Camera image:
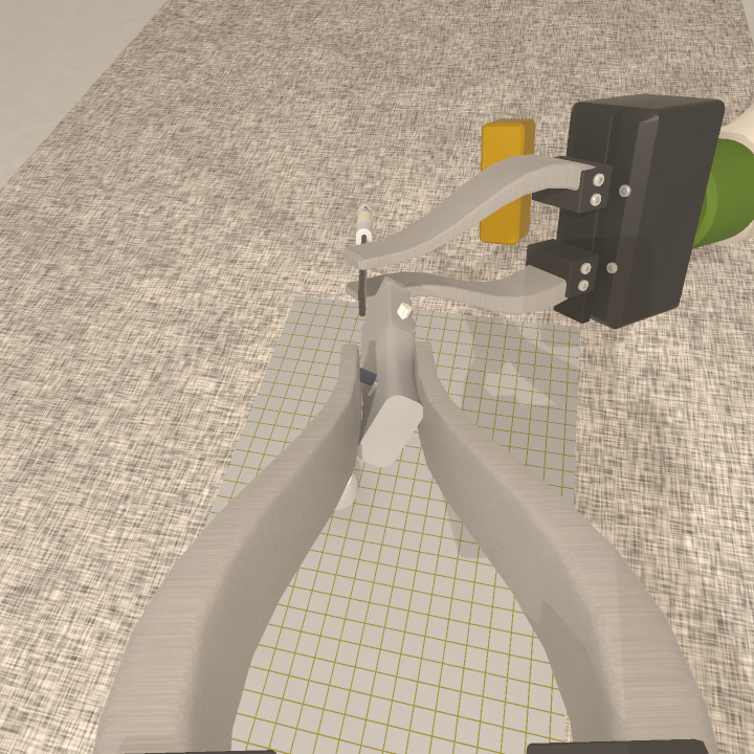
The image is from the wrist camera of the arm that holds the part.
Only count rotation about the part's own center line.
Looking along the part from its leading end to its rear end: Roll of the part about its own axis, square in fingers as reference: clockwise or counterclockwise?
Counterclockwise
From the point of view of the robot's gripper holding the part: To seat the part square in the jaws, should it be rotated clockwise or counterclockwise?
Counterclockwise
